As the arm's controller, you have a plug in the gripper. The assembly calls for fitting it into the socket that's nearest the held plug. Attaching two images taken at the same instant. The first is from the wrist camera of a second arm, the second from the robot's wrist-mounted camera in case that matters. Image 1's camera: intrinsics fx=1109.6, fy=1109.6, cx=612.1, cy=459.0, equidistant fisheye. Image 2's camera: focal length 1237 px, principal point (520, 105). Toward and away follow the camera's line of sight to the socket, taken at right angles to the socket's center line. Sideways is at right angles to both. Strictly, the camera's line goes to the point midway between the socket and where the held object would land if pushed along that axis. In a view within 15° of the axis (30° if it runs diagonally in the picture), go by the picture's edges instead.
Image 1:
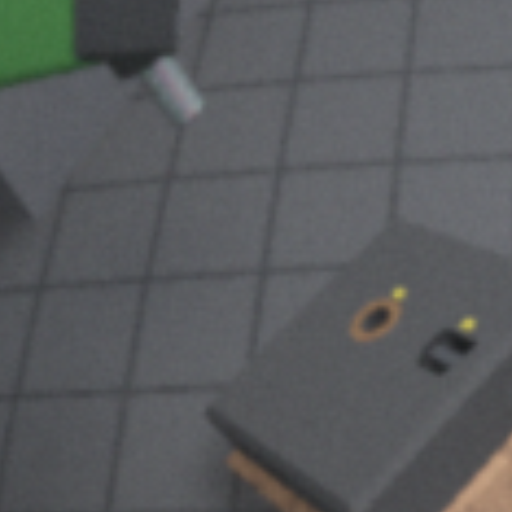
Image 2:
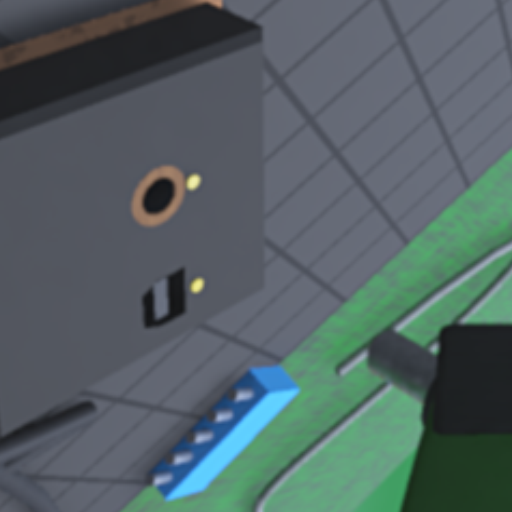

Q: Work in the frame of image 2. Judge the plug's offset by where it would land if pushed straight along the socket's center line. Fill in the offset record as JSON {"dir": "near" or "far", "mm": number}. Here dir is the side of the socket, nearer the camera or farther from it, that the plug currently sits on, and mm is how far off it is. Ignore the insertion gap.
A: {"dir": "near", "mm": 5}
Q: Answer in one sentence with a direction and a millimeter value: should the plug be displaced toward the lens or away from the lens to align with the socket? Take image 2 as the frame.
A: It should be displaced 5 mm away from the lens.
